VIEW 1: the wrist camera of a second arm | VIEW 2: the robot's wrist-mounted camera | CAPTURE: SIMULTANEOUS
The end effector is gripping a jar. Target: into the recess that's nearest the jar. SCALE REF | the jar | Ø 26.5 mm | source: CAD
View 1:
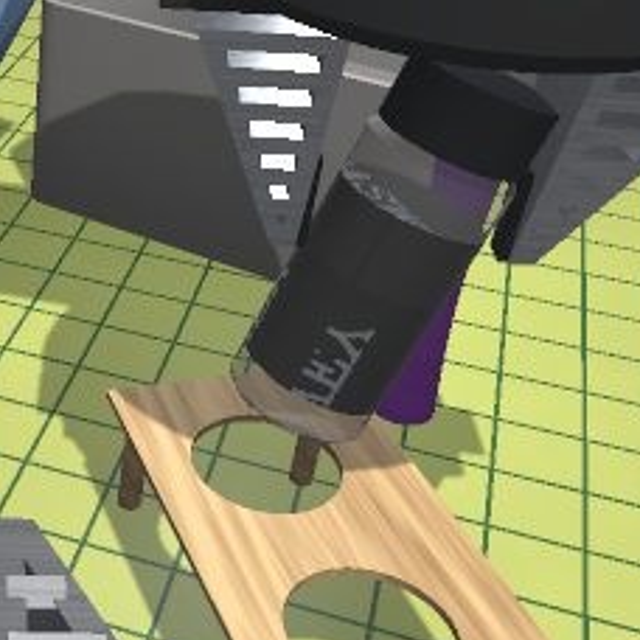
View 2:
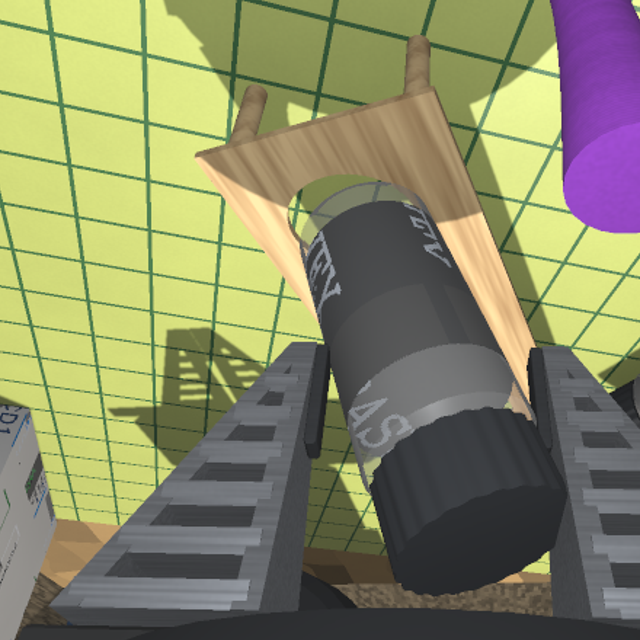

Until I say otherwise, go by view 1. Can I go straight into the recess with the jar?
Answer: No. Tilt the jar's rear end 16° to the left and 11° toward the viewer, pivoting on its leading end. Move the jar 2.1 mm to the left and 7.2 mm toward the viewer. Then slide it straight in.

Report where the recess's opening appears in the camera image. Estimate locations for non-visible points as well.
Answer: (266, 461)

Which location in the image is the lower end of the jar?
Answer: (290, 404)

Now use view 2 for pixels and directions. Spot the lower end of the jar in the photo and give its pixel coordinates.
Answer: (364, 232)

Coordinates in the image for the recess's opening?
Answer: (353, 223)

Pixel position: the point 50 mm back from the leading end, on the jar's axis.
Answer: (444, 436)

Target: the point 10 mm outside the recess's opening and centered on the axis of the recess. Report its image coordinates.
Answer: (348, 258)

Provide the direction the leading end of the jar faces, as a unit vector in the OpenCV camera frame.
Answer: [-0.29, -0.62, 0.73]

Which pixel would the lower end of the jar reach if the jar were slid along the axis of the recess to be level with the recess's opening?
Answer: (367, 201)

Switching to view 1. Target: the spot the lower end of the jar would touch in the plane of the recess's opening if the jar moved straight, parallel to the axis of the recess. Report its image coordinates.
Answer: (282, 441)

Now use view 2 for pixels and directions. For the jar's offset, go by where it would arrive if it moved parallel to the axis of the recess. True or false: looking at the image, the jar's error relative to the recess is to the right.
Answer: True

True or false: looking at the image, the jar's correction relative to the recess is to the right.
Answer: False
